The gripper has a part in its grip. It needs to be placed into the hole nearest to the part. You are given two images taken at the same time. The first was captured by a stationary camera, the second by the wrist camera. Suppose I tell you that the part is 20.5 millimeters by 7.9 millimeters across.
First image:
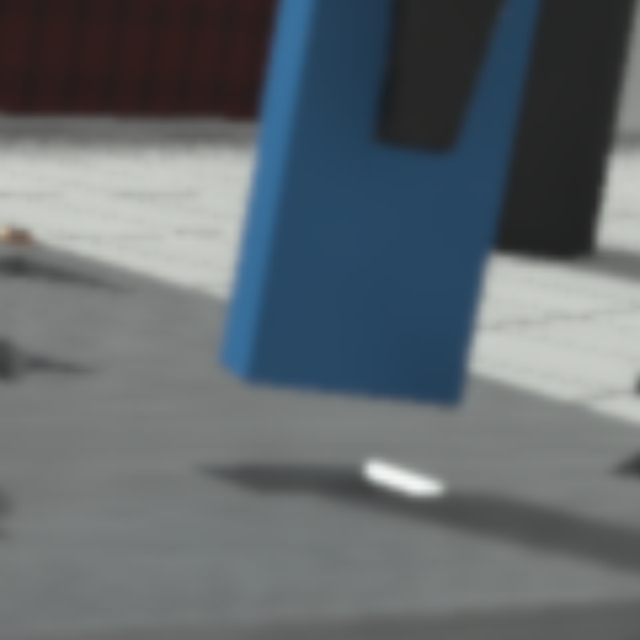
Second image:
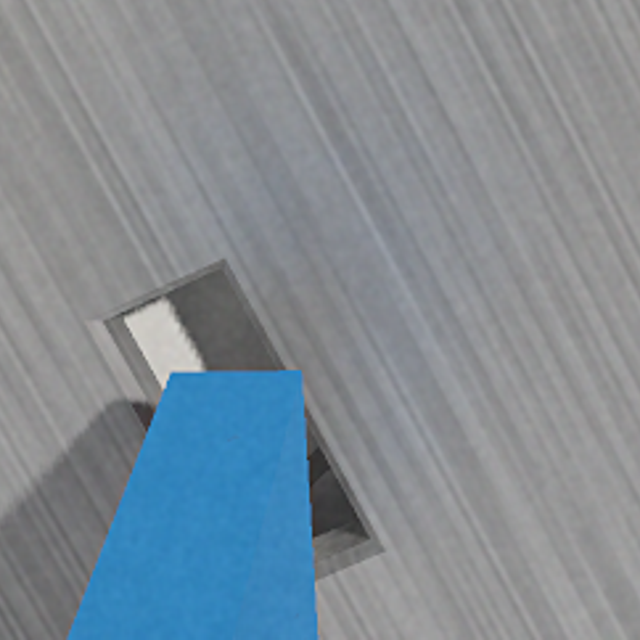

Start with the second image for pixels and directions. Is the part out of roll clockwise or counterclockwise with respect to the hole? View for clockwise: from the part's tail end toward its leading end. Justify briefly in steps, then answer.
Across its leading end, its midline runs from [191, 520] to [304, 520]
Matched to the hole, that would run from [198, 541] to [298, 499]
So it's rolled about 24° clockwise
=> clockwise

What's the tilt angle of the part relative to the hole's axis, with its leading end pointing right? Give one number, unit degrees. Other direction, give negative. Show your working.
Leading end at [248, 520]
10 mm back along its center line: [221, 617]
If it were straight, that would be at [226, 616]
The difference has a component of 4.4 px left
At about 17.67 px/mm, that's 4.4 / 17.67 = 0.2 mm
Its tail end leans asin(0.2 / 10) = 1° that way, so its leading end points right
=> 1

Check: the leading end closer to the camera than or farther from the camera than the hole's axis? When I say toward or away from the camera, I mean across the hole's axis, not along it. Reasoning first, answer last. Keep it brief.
The second image: leading end at [248, 520], hole at [236, 437]
The first image: leading end at [339, 388], hole at [318, 478]
Let g be the gap along the axis, d the offset away from the second image's camera, and s the offset to the right in the second image
s ≈ 1.9 mm
In the second image it looks 4.6 mm out along the axis: 0.49 g + 0.87 d - 0.01 s = 4.6
In the first image it looks 8.2 mm out along the axis: 0.98 g + 0.02 d + 0.18 s = 8.2
Solving: g = 8.0 mm, d = 0.8 mm
=> farther

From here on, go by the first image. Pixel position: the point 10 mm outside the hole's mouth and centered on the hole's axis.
[336, 368]

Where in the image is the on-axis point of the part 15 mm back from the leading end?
[369, 223]

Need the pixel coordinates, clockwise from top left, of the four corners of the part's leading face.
[224, 367], [426, 390], [454, 408], [247, 385]

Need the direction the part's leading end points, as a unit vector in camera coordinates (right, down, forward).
[-0.17, 0.97, 0.16]

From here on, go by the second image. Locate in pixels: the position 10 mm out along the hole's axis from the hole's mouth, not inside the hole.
[215, 520]

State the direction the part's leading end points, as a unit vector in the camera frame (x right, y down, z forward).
[0.08, -0.23, 0.97]

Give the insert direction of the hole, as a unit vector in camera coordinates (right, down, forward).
[0.05, -0.22, 0.98]

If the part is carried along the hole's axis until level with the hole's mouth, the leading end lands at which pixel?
[263, 454]

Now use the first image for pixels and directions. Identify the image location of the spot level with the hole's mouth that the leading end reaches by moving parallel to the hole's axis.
[325, 475]

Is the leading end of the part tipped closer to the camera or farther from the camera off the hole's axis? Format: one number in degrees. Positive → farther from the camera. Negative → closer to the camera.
1

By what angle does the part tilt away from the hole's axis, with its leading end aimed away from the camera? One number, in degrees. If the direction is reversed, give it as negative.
1
